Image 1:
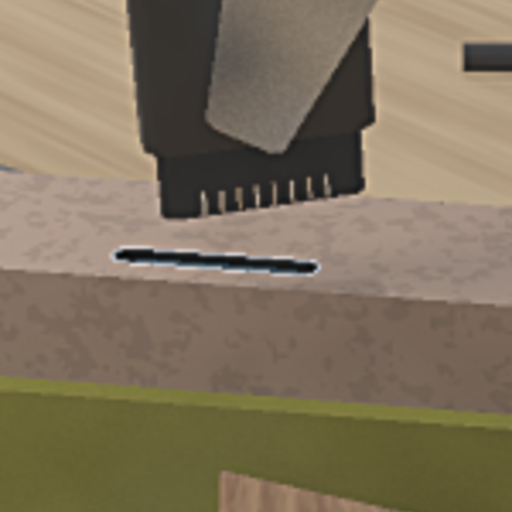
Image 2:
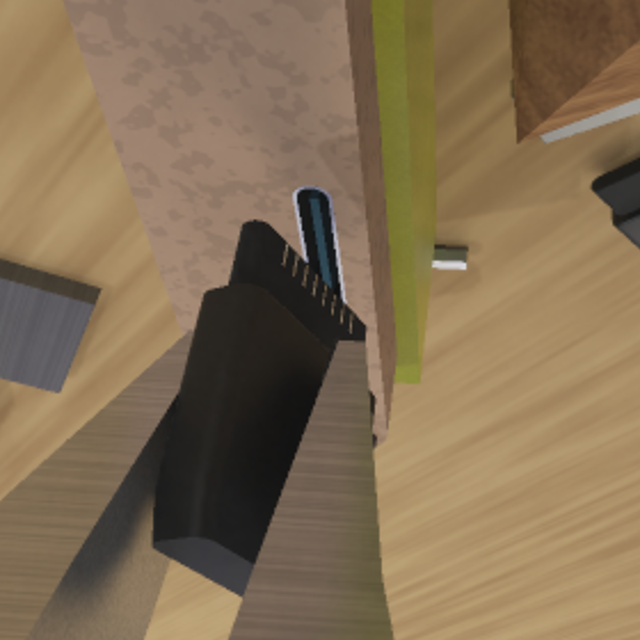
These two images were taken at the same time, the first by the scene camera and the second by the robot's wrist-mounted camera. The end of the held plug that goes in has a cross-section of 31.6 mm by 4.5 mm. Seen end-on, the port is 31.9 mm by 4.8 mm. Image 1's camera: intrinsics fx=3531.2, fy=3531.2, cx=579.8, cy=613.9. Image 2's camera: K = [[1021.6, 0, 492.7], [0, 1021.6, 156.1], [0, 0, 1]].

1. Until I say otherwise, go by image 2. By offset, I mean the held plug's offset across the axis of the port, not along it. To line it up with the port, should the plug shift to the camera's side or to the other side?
the other side
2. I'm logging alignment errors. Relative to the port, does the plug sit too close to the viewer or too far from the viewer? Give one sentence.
It sits too close to the viewer.
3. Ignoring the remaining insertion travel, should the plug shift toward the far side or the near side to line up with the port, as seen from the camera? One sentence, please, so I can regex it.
It should shift toward the far side.
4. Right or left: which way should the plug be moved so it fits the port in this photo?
right
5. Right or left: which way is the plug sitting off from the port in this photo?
left
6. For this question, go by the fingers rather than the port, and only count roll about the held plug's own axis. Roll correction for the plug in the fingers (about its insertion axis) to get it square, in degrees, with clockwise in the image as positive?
24°
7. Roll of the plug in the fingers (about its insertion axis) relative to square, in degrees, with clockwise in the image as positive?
-24°
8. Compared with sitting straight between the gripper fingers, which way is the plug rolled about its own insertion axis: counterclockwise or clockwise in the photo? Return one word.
counterclockwise
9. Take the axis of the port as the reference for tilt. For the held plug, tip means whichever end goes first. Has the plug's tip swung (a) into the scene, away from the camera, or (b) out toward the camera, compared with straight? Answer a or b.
b
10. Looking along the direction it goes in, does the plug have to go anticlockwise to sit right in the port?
No
